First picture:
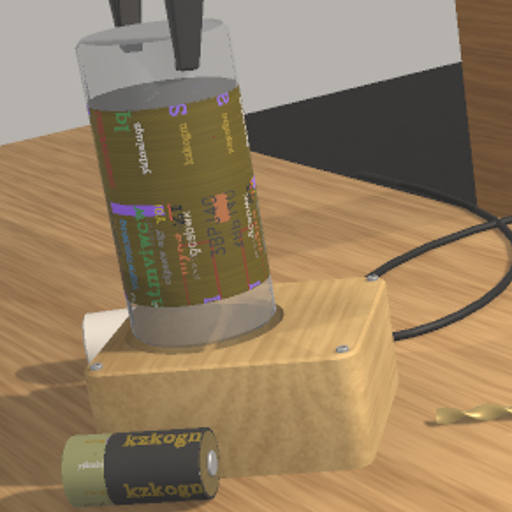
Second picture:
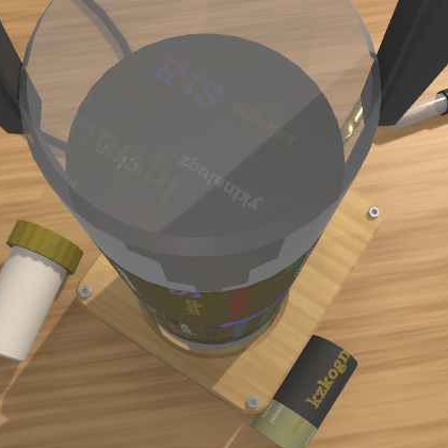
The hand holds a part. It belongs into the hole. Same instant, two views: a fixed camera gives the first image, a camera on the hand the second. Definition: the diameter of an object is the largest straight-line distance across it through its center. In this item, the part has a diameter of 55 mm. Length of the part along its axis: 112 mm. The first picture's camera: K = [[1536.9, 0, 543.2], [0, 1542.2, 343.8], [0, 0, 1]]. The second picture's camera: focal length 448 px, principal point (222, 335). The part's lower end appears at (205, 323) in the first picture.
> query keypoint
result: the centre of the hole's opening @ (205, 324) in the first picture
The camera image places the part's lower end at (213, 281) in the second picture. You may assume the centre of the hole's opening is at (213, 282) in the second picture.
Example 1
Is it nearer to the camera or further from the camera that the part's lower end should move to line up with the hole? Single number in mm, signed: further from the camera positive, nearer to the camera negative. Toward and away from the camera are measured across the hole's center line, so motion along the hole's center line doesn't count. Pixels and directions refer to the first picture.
0.0
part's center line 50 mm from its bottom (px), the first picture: (182, 198)
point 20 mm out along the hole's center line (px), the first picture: (196, 275)
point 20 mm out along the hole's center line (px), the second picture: (212, 266)
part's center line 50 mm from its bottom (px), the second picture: (210, 233)
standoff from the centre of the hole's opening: 0.3 mm
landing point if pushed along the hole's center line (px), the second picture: (213, 281)
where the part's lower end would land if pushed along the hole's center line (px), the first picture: (205, 324)
